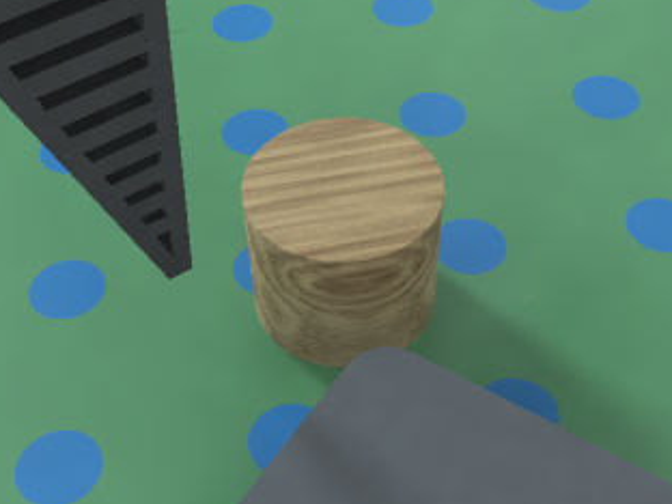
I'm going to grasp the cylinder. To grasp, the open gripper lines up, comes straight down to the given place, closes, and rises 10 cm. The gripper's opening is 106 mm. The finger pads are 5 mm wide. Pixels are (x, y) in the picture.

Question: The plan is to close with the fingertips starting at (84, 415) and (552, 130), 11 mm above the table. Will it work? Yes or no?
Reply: Yes
